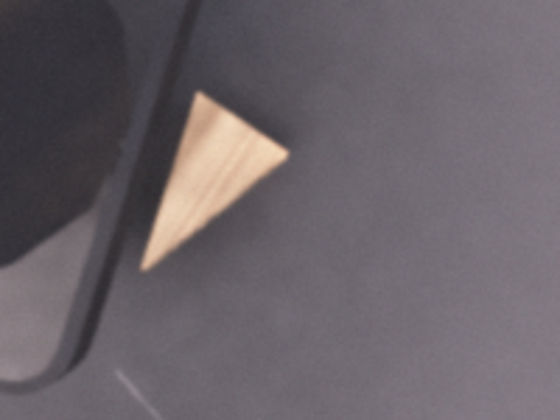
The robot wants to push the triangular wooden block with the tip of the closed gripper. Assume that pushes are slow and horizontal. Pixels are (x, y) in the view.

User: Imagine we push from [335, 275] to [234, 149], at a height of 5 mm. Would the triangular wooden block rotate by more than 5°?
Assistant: Yes.
